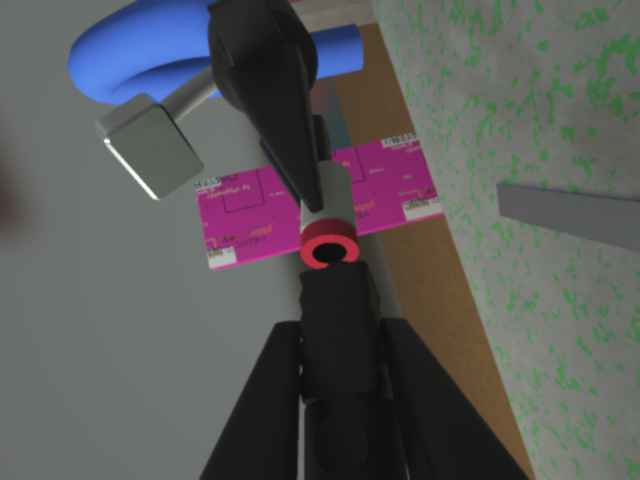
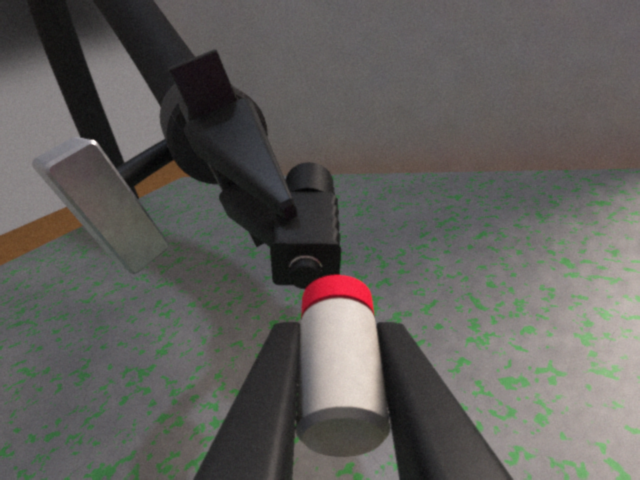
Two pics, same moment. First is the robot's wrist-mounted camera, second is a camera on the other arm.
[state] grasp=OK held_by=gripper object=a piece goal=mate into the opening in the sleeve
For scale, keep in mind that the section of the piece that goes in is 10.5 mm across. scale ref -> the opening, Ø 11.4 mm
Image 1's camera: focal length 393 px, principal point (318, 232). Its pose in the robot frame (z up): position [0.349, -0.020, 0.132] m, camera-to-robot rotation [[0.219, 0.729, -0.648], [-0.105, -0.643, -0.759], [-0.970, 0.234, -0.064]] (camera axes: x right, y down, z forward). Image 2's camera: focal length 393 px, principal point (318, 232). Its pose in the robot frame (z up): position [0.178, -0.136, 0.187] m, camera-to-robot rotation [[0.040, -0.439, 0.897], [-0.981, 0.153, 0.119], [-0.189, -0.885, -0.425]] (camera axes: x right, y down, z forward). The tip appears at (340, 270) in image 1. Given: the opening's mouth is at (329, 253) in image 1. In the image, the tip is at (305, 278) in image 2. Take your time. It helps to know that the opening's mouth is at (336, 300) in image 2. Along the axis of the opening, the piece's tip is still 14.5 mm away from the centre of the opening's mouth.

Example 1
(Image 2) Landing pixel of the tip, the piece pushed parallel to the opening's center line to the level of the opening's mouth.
(303, 313)
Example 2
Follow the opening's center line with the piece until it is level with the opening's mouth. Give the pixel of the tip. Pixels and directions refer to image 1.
(337, 232)
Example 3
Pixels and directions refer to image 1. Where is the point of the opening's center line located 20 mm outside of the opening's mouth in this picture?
(332, 305)
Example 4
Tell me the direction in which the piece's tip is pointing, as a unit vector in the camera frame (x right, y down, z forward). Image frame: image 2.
[0.00, 0.60, -0.80]
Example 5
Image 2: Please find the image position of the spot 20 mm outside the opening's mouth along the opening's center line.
(334, 254)
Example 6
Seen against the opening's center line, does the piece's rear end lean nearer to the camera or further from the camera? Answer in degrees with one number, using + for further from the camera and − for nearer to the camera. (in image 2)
0
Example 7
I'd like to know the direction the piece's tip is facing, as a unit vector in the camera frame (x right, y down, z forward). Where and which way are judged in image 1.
[-0.02, -0.76, 0.65]
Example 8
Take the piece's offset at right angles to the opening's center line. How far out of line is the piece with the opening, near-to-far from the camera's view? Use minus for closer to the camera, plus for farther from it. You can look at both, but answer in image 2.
+5.4 mm
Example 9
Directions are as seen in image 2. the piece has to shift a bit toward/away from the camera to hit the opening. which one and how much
toward, 5.4 mm
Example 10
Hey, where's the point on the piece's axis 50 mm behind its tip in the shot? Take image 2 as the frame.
(308, 195)
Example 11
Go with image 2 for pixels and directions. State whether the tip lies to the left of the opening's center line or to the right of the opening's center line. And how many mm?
Left, 9.4 mm
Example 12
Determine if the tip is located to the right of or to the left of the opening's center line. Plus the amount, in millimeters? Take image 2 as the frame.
Left, 9.4 mm
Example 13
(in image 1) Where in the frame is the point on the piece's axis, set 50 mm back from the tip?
(355, 468)
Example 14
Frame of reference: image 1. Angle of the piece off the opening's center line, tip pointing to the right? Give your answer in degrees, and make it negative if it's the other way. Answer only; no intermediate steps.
0
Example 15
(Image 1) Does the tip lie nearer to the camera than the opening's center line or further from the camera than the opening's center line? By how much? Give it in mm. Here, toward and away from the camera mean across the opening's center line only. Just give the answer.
Nearer, 10.4 mm
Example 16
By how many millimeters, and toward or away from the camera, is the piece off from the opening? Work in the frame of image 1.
10.4 mm toward the camera.
